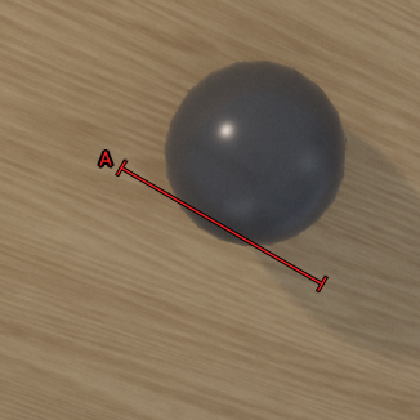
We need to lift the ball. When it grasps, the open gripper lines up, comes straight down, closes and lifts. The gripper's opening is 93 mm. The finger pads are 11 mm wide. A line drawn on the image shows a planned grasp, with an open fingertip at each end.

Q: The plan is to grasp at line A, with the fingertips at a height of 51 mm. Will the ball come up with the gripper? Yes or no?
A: No
